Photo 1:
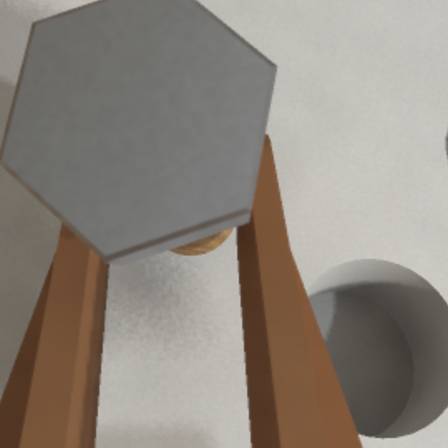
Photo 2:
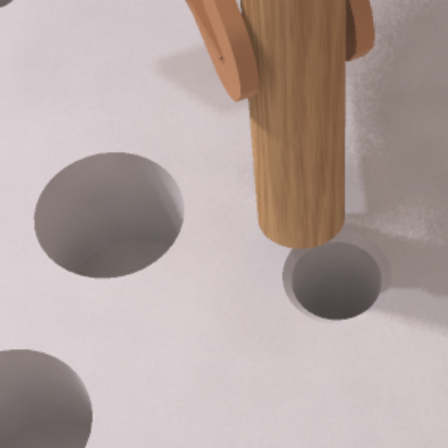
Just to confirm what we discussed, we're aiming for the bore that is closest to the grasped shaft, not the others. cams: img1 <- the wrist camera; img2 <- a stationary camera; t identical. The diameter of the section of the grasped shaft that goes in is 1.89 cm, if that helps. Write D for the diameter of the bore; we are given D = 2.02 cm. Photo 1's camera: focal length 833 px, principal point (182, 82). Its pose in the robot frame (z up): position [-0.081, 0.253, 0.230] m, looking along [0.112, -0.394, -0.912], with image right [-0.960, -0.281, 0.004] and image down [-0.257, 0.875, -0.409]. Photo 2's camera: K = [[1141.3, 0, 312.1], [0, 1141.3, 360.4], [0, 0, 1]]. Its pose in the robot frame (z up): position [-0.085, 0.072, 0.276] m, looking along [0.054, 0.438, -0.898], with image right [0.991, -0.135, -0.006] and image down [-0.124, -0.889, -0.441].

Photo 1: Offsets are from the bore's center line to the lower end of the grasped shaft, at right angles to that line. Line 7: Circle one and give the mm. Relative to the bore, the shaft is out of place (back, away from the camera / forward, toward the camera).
Forward, toward the camera, 10.9 mm

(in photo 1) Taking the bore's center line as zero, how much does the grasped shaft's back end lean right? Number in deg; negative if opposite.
-4

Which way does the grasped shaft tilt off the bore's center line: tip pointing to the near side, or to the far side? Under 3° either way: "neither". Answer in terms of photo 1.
Far side

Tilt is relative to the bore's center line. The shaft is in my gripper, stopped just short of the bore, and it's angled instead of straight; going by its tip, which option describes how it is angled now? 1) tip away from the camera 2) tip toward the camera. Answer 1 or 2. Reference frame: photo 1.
1

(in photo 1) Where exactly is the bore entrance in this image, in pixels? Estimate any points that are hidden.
(173, 170)

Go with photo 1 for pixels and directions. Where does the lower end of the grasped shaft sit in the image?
(191, 208)

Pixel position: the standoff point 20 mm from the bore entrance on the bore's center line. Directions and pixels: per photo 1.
(173, 138)

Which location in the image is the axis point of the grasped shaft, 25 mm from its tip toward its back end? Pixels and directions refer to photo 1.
(183, 194)

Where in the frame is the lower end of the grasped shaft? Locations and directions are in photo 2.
(301, 221)

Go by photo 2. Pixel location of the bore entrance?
(336, 275)

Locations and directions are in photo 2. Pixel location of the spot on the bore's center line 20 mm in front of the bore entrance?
(338, 226)

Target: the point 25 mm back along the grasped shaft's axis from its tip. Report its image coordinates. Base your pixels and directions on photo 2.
(298, 133)

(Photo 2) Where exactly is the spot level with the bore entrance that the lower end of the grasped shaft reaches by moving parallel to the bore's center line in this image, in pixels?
(302, 243)

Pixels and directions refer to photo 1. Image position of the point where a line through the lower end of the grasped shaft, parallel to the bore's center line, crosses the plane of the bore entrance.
(190, 219)

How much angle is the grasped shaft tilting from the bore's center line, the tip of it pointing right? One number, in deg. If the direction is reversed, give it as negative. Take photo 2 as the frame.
1
